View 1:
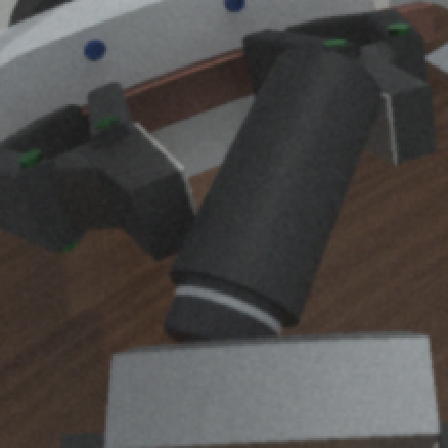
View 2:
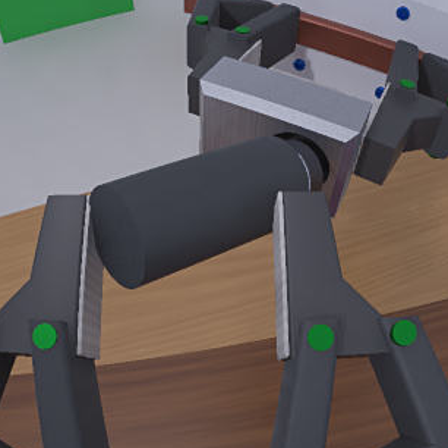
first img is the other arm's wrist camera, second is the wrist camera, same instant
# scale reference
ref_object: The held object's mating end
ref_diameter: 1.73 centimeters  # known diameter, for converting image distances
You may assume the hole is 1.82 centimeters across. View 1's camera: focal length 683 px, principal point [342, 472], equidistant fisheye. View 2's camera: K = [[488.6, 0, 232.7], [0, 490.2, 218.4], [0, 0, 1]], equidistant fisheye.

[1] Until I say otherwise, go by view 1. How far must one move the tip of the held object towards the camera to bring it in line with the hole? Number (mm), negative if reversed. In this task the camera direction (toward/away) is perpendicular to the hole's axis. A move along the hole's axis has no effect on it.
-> -0.4
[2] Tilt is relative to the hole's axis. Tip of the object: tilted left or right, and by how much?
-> Left by 20°
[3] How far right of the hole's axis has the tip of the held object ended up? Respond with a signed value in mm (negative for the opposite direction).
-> -1.8
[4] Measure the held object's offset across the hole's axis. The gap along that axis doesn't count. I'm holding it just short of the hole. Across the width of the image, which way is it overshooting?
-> To the left.
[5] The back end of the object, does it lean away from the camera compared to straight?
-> No
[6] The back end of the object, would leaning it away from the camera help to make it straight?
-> Yes
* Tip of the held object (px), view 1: [213, 350]
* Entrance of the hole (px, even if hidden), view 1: [224, 378]
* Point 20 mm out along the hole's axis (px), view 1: [227, 270]
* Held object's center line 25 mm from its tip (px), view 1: [271, 207]
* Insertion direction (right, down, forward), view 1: [0.05, 0.95, -0.32]
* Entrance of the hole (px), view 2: [295, 162]
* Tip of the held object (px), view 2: [296, 173]
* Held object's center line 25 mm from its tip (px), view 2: [220, 200]
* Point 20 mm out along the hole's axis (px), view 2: [264, 214]
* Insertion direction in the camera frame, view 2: [0.44, -0.67, 0.60]
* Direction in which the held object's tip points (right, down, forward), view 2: [0.72, -0.28, 0.63]
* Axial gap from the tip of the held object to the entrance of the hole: 4.6 mm
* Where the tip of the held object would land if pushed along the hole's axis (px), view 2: [302, 162]
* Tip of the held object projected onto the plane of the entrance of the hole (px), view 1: [212, 376]
